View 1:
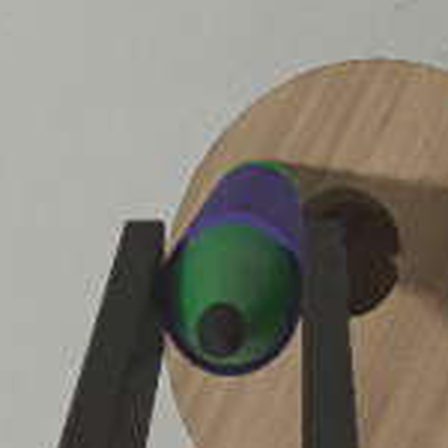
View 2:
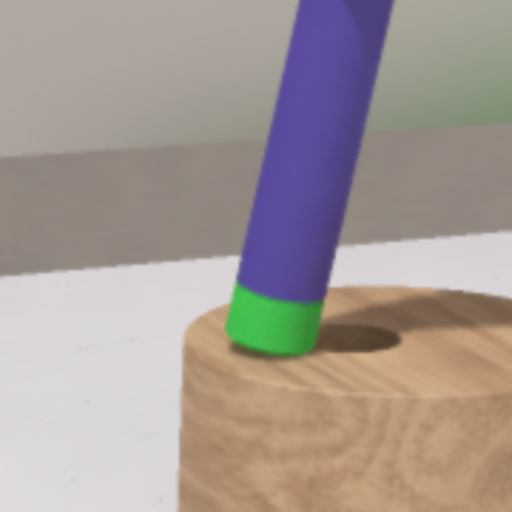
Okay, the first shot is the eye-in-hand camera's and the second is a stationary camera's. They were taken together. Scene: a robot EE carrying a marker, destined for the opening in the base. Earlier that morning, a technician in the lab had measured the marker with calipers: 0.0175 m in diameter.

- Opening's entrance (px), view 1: [343, 251]
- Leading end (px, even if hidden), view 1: [256, 209]
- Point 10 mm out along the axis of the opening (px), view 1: [341, 249]
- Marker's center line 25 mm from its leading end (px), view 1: [251, 226]
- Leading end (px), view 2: [268, 342]
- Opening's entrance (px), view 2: [346, 338]
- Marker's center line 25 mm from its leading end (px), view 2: [296, 218]
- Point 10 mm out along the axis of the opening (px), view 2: [349, 288]
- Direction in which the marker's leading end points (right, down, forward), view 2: [-0.24, 0.96, 0.13]
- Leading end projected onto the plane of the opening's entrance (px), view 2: [268, 349]
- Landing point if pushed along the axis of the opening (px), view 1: [257, 209]
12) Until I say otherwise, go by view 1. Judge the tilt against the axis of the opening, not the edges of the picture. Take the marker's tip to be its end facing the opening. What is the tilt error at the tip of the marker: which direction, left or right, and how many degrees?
Left, 4°
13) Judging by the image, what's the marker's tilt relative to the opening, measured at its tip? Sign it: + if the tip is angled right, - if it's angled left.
-4°
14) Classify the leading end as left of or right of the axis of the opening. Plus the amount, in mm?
16.4 mm left
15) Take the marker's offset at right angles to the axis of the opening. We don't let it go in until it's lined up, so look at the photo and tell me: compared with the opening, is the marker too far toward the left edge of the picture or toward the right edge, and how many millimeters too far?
Toward the left edge, 16.4 mm
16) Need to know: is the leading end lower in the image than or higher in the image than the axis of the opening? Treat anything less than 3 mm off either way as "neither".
Higher
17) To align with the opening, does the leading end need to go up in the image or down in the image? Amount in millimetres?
7.0 mm down
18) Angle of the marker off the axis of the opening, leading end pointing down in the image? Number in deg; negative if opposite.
-10
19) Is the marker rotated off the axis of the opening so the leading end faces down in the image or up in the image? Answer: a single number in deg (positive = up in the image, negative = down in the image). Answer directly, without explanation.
10
